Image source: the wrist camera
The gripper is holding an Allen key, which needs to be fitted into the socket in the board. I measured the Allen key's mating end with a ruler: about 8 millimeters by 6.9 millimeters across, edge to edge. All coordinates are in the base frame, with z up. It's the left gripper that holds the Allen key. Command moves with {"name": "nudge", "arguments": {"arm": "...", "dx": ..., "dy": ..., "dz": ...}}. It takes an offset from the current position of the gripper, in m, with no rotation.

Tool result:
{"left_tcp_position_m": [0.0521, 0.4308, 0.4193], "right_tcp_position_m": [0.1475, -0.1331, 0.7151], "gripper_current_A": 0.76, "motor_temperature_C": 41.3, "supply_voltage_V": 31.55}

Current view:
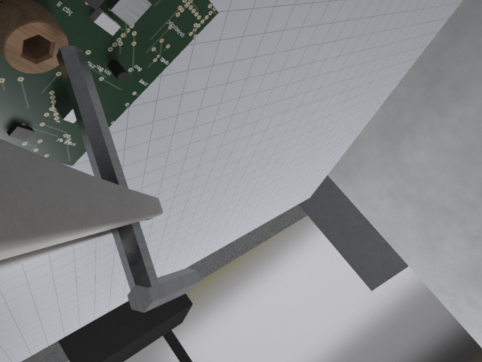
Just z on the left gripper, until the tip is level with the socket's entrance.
{"name": "nudge", "arguments": {"arm": "left", "dx": 0.0000, "dy": 0.0000, "dz": -0.0047}}
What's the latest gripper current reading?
0.76 A
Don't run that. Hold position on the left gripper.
{"name": "nudge", "arguments": {"arm": "left", "dx": 0.0000, "dy": 0.0000, "dz": 0.0000}}
